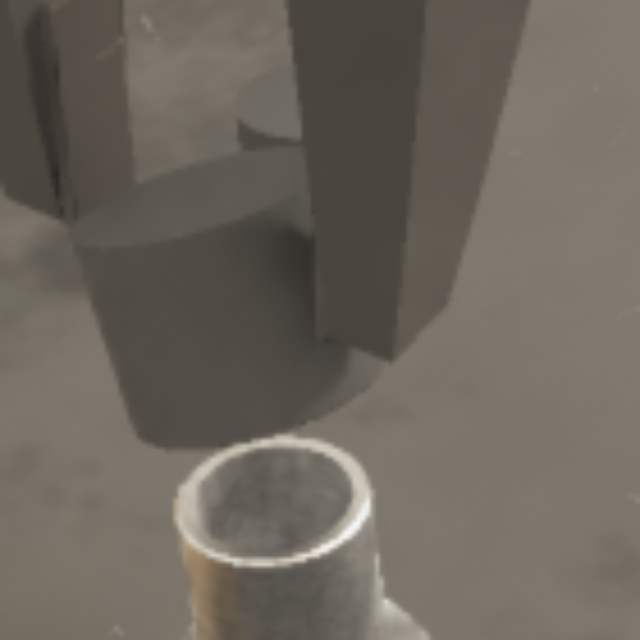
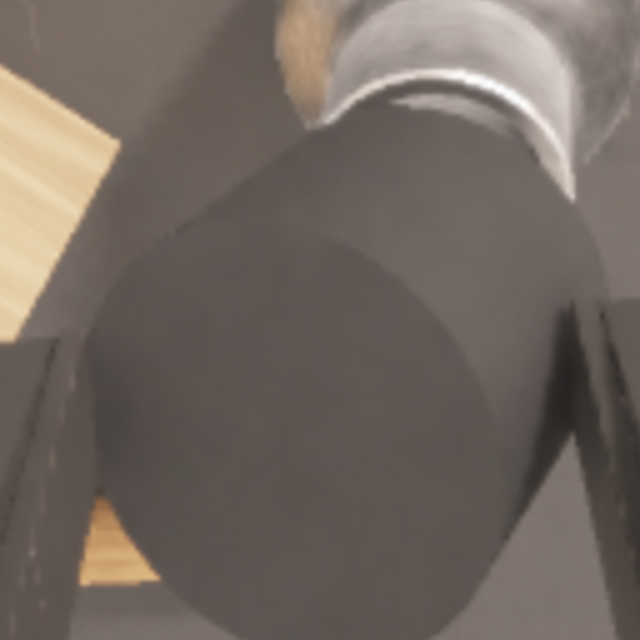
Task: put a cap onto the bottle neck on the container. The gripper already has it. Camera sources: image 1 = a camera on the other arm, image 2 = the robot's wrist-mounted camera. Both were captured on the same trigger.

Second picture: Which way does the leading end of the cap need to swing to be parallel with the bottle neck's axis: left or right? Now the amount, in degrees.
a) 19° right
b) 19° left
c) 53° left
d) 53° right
b

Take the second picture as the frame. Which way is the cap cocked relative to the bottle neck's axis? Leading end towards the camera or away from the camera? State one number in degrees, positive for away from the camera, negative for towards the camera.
4

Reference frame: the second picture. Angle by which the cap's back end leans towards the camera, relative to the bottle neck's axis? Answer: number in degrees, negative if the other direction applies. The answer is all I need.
4

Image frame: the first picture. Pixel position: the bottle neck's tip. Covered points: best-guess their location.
[273, 496]

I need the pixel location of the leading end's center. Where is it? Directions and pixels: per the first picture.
[260, 392]

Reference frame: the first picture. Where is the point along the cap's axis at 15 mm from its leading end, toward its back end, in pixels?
[217, 255]

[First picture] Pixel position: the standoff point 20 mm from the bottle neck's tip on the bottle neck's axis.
[252, 342]

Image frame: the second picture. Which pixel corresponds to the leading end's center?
[424, 290]

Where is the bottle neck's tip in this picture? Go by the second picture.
[437, 196]

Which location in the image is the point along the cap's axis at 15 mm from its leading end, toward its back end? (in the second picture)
[330, 391]

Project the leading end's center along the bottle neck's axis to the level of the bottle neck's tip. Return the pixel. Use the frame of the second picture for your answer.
[437, 194]

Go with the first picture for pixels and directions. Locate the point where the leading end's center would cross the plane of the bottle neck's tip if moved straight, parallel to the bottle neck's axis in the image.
[274, 495]
